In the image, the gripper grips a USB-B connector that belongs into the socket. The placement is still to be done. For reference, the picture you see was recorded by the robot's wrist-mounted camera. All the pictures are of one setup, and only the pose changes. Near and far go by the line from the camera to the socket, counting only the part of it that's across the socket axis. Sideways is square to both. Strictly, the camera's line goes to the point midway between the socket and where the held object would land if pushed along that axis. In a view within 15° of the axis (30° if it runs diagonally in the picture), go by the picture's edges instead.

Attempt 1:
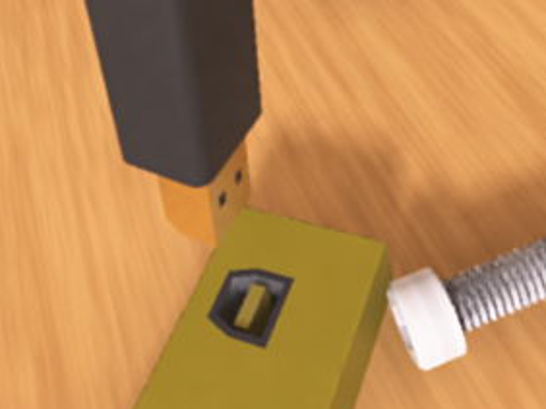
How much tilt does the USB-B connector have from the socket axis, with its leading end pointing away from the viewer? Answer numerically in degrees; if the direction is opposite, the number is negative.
-2

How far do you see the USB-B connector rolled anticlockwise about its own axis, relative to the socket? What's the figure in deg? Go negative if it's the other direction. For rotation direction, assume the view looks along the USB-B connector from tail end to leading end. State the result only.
-3

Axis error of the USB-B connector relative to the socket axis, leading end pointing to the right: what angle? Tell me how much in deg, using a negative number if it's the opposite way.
-10
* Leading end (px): (206, 211)
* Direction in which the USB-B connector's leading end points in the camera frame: [0.03, 0.80, 0.60]
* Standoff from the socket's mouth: 27.7 mm

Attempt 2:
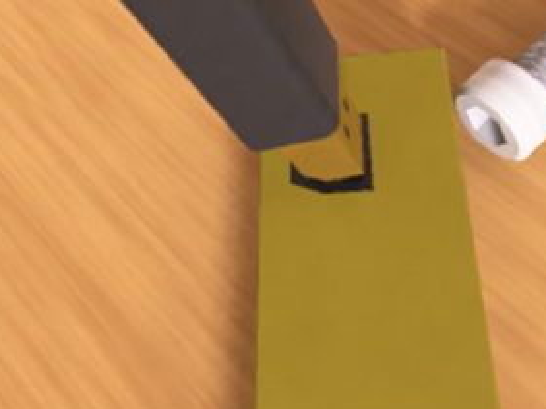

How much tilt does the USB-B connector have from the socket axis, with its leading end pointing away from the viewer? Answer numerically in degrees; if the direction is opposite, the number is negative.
-6

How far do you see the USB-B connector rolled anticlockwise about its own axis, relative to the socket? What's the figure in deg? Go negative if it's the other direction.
0

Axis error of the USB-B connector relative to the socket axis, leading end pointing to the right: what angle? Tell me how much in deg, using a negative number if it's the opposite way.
13
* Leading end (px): (333, 150)
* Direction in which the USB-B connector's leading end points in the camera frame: [0.38, 0.60, 0.70]
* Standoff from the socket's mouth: 3.9 mm

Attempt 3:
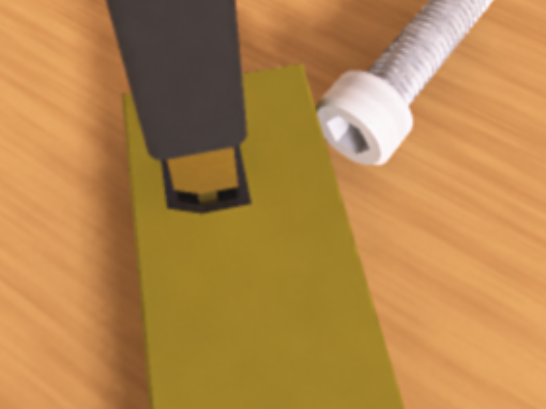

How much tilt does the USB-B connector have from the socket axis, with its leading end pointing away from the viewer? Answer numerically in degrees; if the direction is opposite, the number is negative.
0

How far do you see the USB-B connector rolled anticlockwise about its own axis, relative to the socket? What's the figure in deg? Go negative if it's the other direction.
0

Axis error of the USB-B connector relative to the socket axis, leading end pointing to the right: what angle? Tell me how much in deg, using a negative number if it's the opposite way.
0
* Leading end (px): (202, 164)
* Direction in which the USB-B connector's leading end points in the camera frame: [0.00, 0.66, 0.75]
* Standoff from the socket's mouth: 2.2 mm

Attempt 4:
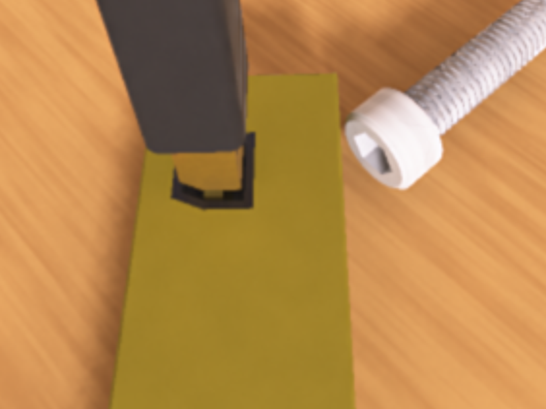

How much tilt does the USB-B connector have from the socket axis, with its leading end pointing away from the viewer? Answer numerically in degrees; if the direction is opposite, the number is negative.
0

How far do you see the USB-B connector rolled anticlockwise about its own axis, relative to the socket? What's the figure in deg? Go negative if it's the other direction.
0

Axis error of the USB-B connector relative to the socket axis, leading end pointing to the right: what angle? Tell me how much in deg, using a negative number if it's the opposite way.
0
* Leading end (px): (212, 161)
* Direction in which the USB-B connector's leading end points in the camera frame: [0.03, 0.65, 0.76]
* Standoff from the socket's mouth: 2.0 mm

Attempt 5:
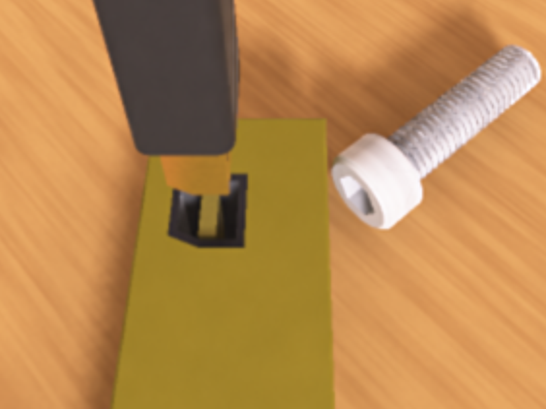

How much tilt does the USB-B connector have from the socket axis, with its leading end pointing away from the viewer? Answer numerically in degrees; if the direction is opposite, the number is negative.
0

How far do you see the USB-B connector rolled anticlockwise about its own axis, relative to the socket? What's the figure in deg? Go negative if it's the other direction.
0

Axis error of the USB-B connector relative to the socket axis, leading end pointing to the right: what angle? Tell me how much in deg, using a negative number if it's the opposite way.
0
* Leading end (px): (200, 165)
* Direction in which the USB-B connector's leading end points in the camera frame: [0.00, 0.66, 0.75]
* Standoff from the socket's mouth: 10.8 mm

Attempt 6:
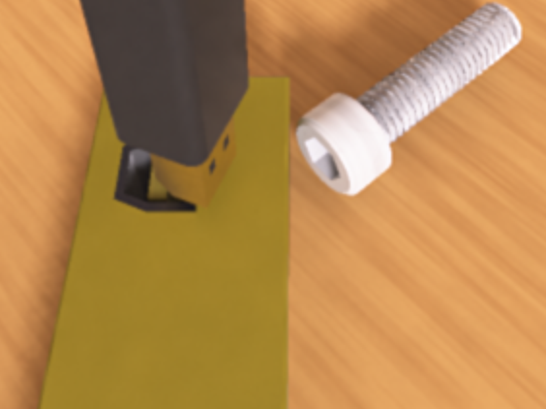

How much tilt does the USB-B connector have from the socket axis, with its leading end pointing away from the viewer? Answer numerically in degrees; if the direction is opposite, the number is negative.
-2

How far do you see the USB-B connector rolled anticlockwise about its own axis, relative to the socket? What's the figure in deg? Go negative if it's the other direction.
-22

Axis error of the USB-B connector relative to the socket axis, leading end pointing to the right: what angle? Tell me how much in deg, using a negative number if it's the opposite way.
-1
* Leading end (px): (194, 171)
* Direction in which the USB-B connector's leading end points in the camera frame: [-0.01, 0.68, 0.73]
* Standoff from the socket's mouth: 1.6 mm

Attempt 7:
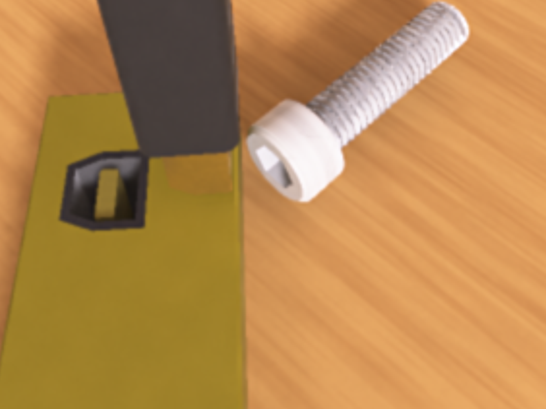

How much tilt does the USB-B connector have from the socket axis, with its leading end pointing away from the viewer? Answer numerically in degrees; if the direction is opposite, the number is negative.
0

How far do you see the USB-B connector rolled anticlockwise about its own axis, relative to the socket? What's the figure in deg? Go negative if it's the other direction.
1

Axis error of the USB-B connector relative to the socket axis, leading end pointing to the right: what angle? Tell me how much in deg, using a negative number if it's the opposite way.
0
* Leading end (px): (201, 165)
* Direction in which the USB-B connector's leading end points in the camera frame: [0.00, 0.66, 0.75]
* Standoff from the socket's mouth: 1.1 mm

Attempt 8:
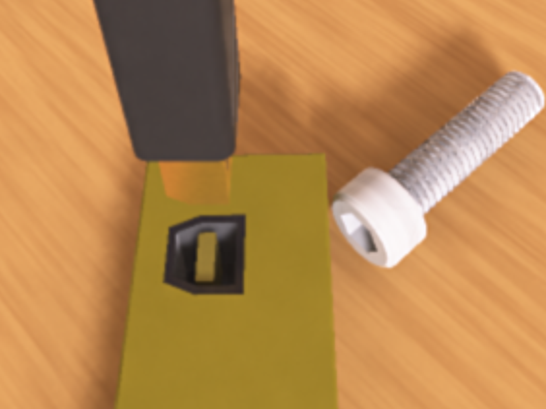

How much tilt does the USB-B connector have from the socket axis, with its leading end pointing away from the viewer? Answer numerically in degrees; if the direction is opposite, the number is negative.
-2

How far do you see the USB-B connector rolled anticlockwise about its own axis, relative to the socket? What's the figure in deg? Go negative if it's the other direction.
-1

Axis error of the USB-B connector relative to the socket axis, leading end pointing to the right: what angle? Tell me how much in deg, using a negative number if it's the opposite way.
0
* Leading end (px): (200, 176)
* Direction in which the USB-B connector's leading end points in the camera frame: [0.00, 0.70, 0.72]
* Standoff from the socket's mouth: 11.1 mm
